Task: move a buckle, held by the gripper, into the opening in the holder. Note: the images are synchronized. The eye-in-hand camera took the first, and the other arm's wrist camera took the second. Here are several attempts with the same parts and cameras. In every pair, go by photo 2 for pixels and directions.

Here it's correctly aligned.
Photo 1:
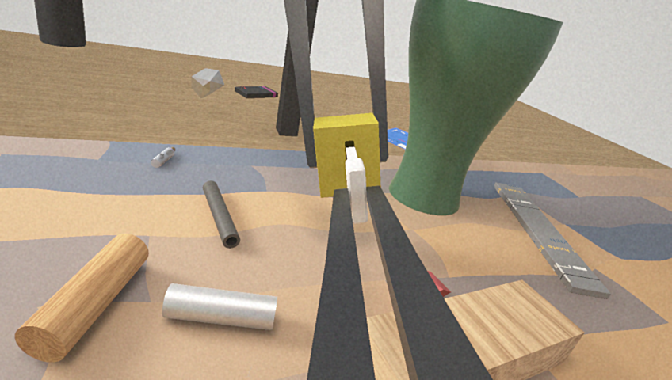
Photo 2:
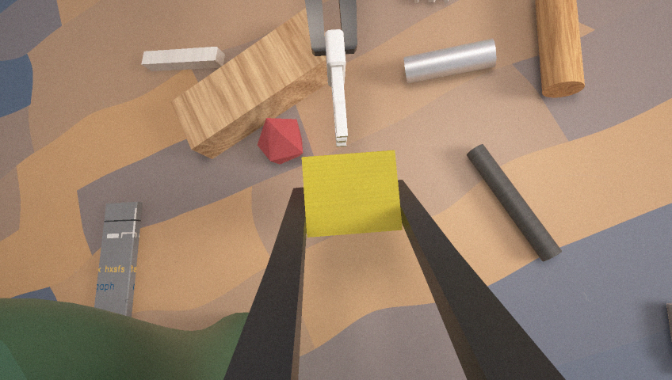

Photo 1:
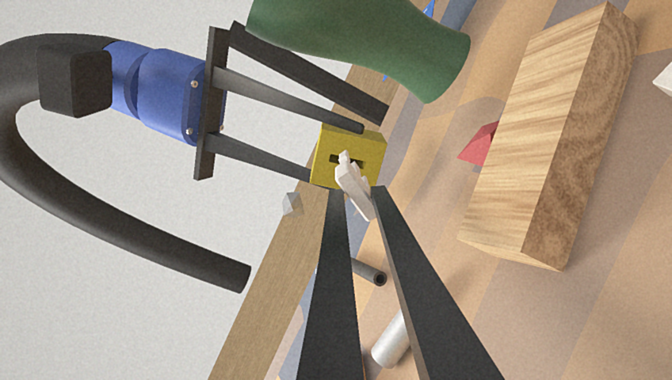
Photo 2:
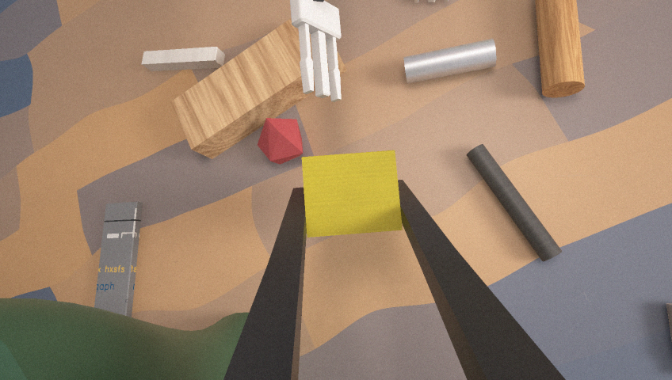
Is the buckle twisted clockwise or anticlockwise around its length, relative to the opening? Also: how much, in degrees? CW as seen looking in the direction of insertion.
Clockwise, 41.3°
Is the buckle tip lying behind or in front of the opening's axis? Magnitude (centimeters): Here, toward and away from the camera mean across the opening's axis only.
0.0 cm
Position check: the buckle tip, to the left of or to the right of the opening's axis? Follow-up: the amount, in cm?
Left, 0.6 cm
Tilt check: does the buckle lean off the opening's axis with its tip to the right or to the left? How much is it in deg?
Right, 0.4°
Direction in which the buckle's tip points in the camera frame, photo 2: [0.08, 0.99, -0.10]
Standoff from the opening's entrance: 2.9 cm

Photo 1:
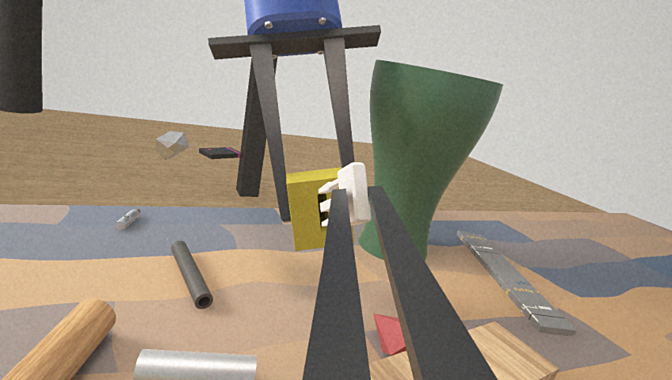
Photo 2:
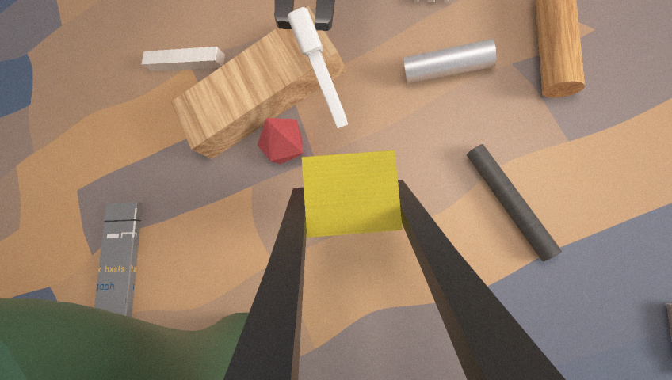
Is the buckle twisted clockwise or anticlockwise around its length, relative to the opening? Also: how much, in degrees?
Clockwise, 5.7°
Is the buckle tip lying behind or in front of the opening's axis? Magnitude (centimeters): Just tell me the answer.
In front, 0.7 cm
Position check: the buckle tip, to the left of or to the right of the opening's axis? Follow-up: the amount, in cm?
Right, 0.1 cm
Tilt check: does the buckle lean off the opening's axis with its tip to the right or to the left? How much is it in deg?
Right, 17.1°
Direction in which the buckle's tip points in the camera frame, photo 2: [0.37, 0.89, 0.27]
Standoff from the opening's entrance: 1.5 cm

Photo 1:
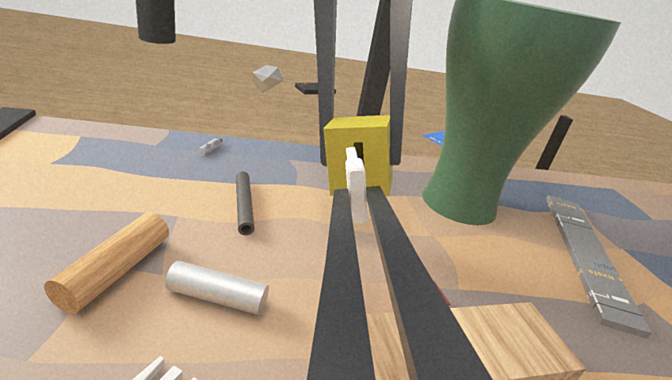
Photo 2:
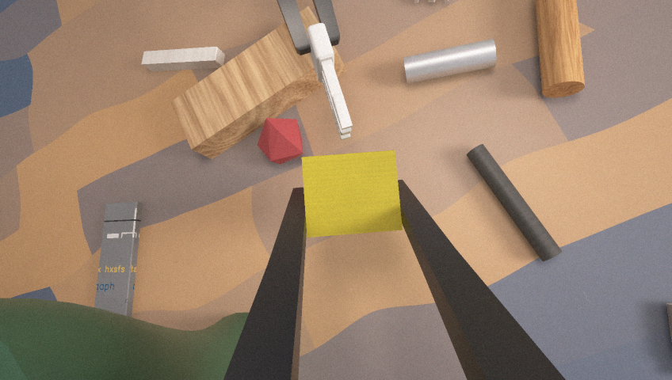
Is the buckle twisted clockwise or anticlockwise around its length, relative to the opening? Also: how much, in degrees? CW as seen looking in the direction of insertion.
0.0°
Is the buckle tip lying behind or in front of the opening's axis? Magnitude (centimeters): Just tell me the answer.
In front, 0.2 cm
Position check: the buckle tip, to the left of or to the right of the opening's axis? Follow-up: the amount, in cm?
Right, 0.2 cm
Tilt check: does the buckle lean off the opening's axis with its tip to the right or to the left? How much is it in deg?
Right, 12.7°
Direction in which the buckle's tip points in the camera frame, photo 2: [0.29, 0.95, -0.11]
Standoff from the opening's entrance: 1.2 cm
